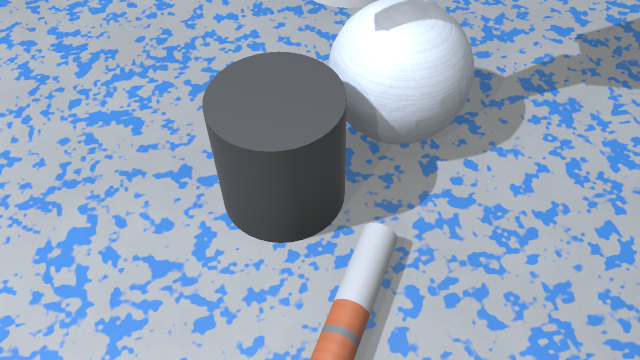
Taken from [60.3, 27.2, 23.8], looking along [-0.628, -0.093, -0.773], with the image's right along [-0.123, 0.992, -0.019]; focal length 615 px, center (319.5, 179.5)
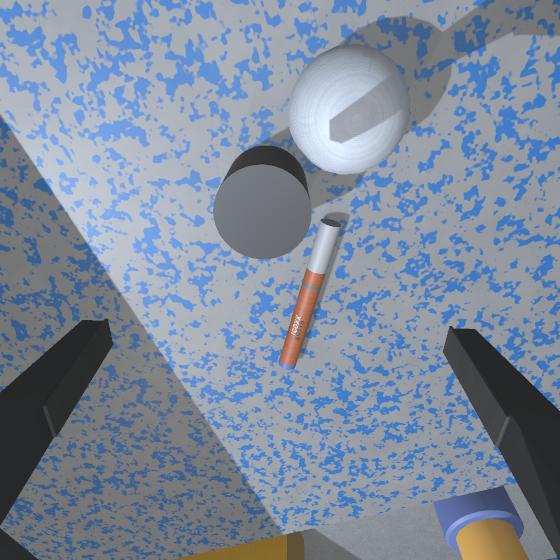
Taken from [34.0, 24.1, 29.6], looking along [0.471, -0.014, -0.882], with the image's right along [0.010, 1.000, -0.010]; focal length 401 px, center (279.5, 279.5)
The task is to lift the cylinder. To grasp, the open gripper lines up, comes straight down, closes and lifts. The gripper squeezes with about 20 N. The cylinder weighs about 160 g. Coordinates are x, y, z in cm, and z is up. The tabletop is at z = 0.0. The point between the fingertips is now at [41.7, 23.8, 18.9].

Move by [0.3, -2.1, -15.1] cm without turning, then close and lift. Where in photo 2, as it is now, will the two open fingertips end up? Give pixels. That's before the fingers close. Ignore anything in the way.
[167, 201] and [332, 205]

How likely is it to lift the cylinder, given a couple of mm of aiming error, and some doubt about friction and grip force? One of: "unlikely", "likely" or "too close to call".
likely
